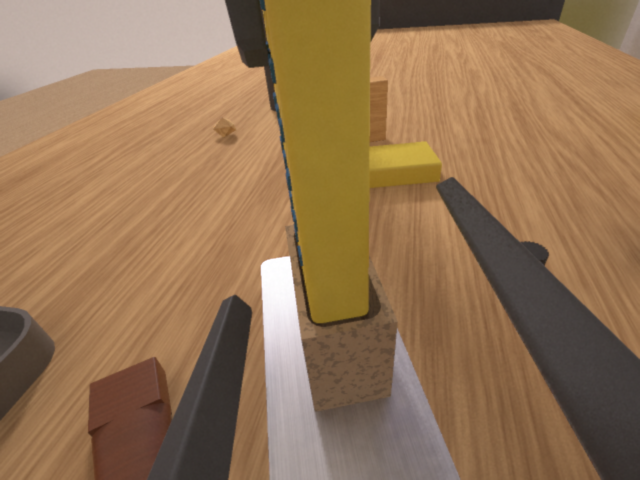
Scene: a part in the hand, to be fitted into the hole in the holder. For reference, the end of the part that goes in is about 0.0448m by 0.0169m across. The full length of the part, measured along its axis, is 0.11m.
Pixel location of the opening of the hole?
[331, 265]
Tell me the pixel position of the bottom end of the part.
[328, 268]
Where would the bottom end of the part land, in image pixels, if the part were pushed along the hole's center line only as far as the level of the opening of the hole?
[328, 269]
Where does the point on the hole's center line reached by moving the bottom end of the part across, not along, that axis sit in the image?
[331, 264]
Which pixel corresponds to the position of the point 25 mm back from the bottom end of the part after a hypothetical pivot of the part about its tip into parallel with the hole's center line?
[322, 206]
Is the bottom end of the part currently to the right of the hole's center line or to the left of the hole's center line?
left
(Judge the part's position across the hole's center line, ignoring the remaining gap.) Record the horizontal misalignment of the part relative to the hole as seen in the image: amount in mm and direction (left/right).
1.3 mm left
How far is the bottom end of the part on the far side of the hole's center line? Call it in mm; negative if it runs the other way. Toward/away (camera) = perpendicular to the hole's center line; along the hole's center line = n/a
-2.0
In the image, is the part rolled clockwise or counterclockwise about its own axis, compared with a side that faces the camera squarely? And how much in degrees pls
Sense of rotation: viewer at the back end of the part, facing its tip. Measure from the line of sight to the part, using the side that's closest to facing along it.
7° counterclockwise
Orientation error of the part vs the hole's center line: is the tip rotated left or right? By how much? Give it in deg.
0°
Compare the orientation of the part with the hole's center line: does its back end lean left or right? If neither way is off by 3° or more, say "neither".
neither
